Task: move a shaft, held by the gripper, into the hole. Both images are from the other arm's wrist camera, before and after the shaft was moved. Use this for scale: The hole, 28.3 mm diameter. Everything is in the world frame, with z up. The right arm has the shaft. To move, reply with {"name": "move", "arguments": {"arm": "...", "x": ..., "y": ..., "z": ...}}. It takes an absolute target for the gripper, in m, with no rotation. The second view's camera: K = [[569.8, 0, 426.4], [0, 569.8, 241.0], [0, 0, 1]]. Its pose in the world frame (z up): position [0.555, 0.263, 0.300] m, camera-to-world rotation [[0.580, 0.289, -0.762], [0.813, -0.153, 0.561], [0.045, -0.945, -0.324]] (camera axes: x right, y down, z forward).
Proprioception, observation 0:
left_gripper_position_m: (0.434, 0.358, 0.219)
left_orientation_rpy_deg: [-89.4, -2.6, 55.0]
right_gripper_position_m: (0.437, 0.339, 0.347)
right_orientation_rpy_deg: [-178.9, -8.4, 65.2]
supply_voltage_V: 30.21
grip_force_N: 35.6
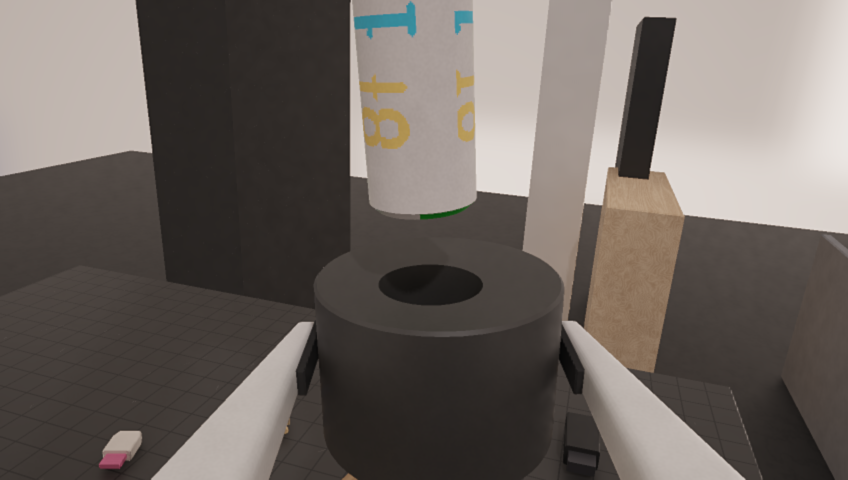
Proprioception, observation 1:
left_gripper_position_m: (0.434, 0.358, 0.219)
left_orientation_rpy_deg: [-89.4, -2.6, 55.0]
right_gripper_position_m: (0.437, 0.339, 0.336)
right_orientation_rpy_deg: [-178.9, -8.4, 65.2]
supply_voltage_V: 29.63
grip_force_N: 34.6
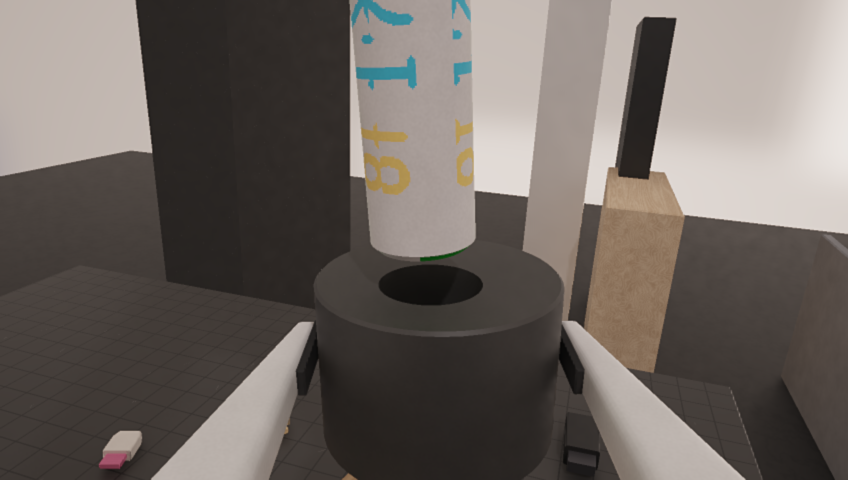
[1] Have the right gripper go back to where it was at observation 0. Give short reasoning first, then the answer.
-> Now at (0.437, 0.339, 0.336)
Move by (0.000, 0.000, 0.011)
x: 0.437 + 0.000 = 0.437
y: 0.339 + 0.000 = 0.339
z: 0.336 + 0.011 = 0.347
Answer: {"name": "move", "arguments": {"arm": "right", "x": 0.437, "y": 0.339, "z": 0.347}}
